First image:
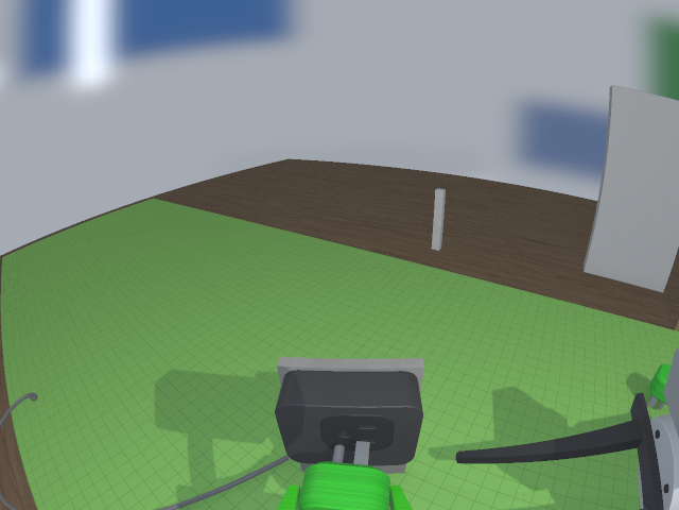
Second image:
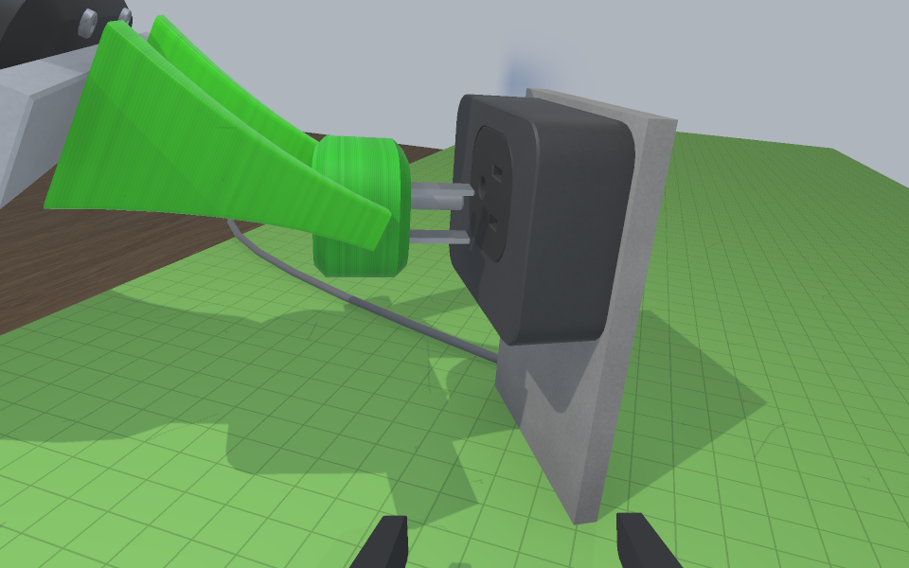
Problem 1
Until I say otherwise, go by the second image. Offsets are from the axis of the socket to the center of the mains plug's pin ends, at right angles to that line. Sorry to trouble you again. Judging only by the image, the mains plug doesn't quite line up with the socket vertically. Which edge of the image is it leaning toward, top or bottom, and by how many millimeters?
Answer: Bottom, 3.9 mm
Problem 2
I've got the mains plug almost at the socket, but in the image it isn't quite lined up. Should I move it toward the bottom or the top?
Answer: top
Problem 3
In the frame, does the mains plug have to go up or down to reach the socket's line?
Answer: It has to go up in the frame.
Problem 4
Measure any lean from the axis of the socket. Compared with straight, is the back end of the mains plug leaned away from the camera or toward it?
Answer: Away from the camera
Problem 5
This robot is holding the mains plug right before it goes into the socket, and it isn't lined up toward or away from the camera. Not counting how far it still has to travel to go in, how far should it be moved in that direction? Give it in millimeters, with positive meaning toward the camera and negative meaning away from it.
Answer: +3.4 mm
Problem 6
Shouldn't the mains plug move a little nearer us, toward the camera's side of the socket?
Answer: Yes
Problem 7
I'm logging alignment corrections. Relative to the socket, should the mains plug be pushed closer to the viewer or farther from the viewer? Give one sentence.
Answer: It should be pushed closer to the viewer.
